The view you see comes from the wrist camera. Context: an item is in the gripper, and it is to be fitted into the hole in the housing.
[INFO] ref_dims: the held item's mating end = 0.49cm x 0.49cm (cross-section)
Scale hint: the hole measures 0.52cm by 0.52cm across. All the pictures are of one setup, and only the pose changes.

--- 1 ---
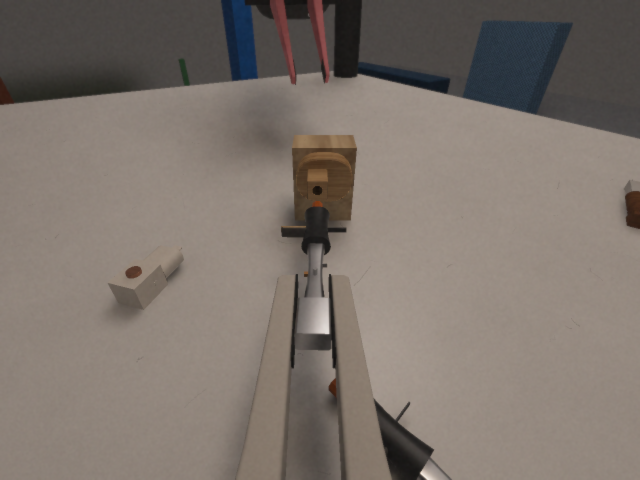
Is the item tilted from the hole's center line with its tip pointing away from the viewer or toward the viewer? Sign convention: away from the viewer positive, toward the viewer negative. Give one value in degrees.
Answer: 2
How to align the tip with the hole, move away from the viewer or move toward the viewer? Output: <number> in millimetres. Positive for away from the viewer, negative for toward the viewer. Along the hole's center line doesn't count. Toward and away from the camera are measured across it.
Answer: -2.0
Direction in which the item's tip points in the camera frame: [0.03, -0.56, 0.83]
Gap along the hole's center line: 10.8 mm

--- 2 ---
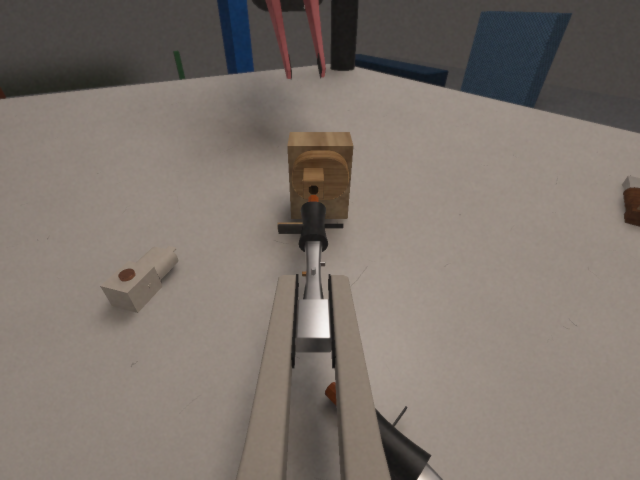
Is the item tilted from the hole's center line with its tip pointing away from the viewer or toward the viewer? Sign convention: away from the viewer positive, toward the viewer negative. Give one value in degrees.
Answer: 0
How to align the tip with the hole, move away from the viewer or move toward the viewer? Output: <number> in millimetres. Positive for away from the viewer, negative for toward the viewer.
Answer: 0.0
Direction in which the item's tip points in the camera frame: [0.00, -0.60, 0.80]
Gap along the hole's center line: 8.6 mm

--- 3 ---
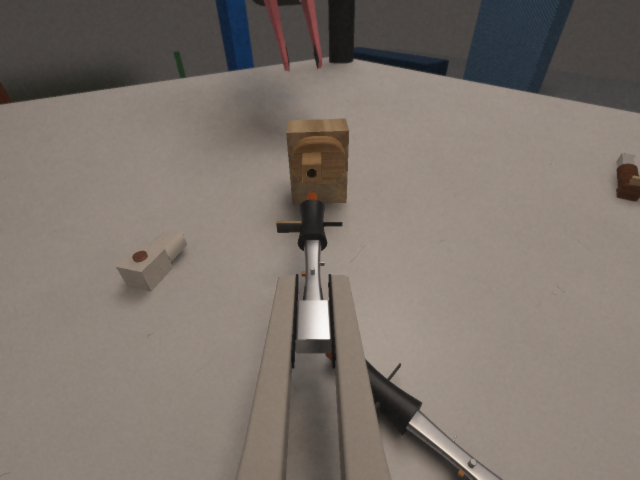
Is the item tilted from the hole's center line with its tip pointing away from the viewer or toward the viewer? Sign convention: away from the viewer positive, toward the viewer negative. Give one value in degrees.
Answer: -1
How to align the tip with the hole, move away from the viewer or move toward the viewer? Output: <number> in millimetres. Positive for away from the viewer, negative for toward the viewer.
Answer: -1.4
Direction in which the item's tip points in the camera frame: [-0.01, -0.62, 0.78]
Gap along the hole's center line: 21.5 mm

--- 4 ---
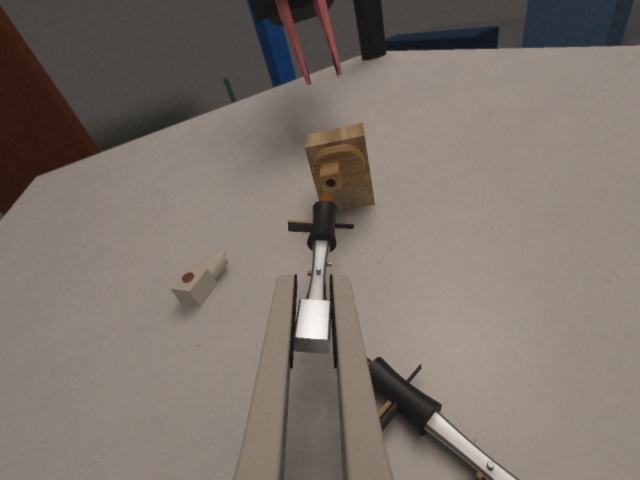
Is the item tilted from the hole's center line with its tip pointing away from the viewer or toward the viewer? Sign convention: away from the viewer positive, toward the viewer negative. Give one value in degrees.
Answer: 0
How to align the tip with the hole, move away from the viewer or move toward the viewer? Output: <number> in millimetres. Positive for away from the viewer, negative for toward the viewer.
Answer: 5.4
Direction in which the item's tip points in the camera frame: [0.08, -0.61, 0.78]
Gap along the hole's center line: 24.5 mm

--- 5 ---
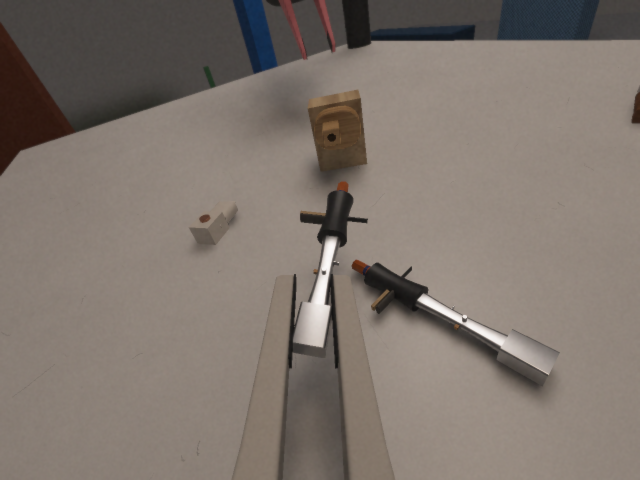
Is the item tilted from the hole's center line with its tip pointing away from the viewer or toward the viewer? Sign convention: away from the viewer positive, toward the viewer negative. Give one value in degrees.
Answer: -6
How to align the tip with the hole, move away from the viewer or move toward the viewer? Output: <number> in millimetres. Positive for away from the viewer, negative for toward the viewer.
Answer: 2.7
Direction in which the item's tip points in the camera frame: [0.19, -0.71, 0.68]
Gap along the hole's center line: 65.5 mm

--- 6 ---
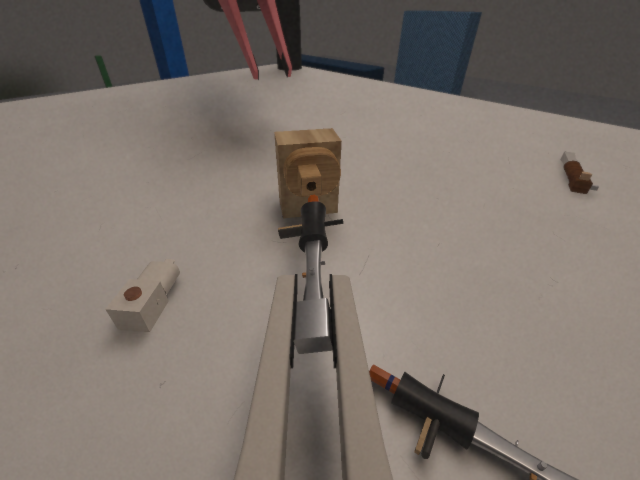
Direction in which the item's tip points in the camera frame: [0.00, -0.60, 0.80]
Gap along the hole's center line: 12.0 mm

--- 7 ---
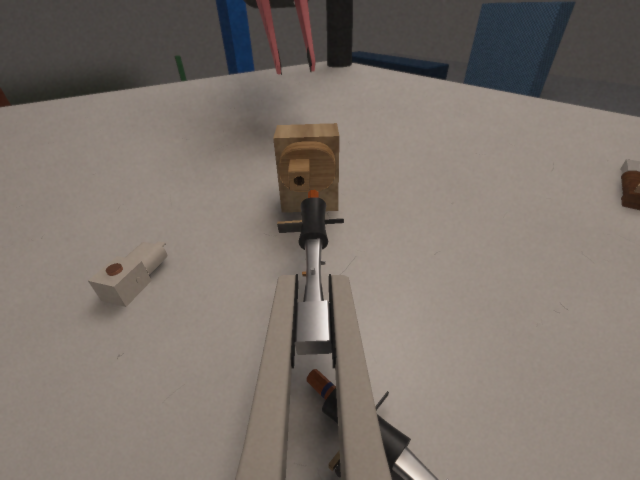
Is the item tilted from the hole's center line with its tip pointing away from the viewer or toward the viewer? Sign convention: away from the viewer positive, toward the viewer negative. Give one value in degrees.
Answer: -3
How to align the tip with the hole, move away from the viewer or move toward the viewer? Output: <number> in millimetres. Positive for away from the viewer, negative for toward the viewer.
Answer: -0.7
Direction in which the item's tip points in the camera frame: [0.00, -0.65, 0.76]
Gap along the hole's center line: 11.1 mm
